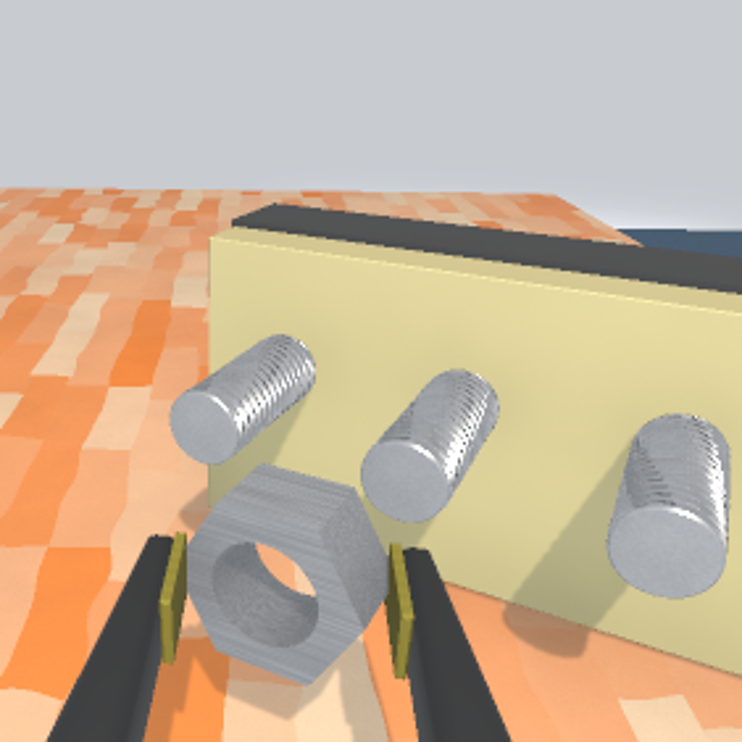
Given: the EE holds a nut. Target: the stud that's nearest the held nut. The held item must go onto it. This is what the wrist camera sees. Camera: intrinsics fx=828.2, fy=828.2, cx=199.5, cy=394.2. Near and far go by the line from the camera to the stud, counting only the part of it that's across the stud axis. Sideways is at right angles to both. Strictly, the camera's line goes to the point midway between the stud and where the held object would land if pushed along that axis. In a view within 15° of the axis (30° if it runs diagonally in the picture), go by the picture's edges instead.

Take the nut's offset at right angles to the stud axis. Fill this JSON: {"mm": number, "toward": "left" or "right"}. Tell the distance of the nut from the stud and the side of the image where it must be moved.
{"mm": 7, "toward": "right"}

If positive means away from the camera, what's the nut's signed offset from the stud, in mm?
+6 mm

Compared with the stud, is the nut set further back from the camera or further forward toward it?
Further back
